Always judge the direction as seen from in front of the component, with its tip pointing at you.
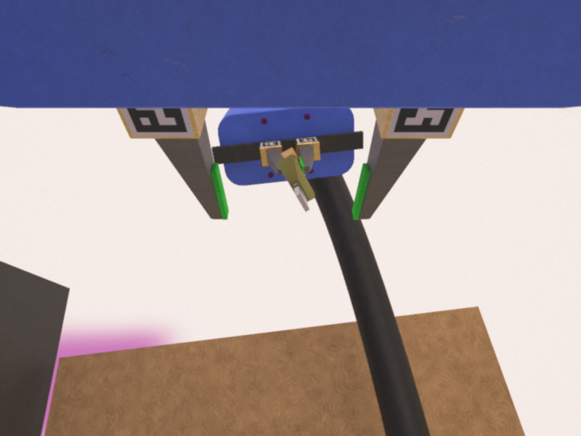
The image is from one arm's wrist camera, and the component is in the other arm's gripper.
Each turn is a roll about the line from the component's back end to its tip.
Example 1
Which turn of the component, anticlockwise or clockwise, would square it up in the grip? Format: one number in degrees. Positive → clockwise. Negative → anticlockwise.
24
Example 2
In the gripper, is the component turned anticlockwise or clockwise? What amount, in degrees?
24 degrees anticlockwise
